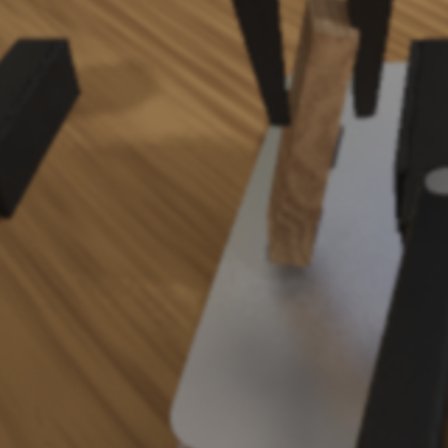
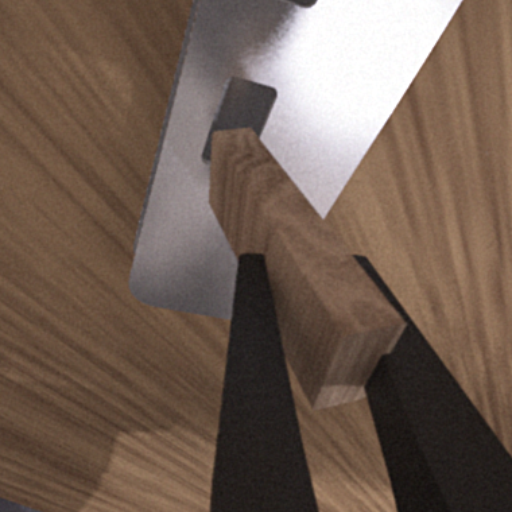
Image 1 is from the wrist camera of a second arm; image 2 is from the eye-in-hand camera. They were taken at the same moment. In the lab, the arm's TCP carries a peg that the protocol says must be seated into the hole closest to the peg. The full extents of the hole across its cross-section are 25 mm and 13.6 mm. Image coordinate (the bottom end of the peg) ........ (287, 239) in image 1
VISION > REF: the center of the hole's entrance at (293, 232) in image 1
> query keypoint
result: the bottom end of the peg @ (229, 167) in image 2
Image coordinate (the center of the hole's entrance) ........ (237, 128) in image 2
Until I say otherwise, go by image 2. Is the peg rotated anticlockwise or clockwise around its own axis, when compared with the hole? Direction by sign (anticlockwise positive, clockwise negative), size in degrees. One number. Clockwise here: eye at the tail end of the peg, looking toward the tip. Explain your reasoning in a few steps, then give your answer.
Across its tip, its midline runs from (210, 170) to (247, 165)
Matched to the hole, that would run from (211, 165) to (246, 169)
So it's rolled about 14° anticlockwise
Final answer: 14

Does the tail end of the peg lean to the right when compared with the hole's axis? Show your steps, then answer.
Tip at (229, 167)
50 mm back along its center line: (313, 303)
If it were straight, that would be at (246, 314)
The difference has a component of 68.6 px to the right
At about 5.4 px/mm, that's 68.6 / 5.4 = 12.7 mm
Its tail end leans asin(12.7 / 50) = 15° that way, so its tip points to the left
Final answer: Yes

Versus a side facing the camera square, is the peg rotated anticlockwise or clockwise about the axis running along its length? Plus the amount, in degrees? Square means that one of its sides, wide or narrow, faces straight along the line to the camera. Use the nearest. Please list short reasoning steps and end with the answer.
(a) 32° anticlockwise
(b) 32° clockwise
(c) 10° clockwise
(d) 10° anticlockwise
Across its tip, its midline runs from (210, 170) to (247, 165)
Square to the camera, that would run from (212, 178) to (245, 156)
So it's rolled about 32° clockwise
Final answer: b

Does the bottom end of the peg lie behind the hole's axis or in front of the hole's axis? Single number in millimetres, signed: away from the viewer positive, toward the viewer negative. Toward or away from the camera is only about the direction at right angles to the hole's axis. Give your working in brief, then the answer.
Image 2: tip at (229, 167), hole at (237, 128)
Image 1: tip at (287, 239), hole at (293, 232)
Let g be the gap along the axis, d the offset away from image 2's camera, and s the offset to the right in image 2
s ≈ -3.5 mm
In image 2 it looks 9.6 mm out along the axis: 0.47 g + 0.88 d + 0.03 s = 9.6
In image 1 it looks -1.5 mm out along the axis: 0.78 g - 0.61 d + 0.12 s = -1.5
Solving: g = 5.1 mm, d = 8.3 mm
Final answer: 8.3
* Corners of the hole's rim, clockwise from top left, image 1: (278, 204), (325, 206), (310, 263), (260, 261)
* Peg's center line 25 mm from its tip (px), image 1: (302, 159)
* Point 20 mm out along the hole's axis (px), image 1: (286, 173)
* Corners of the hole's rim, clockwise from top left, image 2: (228, 74), (280, 89), (244, 173), (199, 162)
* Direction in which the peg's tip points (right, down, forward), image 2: [-0.25, -0.67, 0.70]
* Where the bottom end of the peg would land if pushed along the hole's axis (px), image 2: (227, 157)
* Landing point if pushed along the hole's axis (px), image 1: (289, 254)

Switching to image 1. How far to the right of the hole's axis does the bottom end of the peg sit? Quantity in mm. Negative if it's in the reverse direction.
-1.9

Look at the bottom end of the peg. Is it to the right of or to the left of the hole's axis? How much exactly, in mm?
1.9 mm left

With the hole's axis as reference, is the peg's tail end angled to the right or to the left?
Right

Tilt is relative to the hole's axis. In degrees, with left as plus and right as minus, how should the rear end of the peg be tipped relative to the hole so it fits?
+15°
